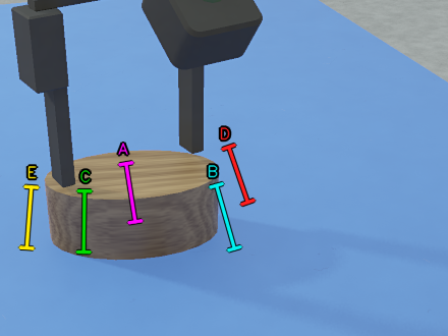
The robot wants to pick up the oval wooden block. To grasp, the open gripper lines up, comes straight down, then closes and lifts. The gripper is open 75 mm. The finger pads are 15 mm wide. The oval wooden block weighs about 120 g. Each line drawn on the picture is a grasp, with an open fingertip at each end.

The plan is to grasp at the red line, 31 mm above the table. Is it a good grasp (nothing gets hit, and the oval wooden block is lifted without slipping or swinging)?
No
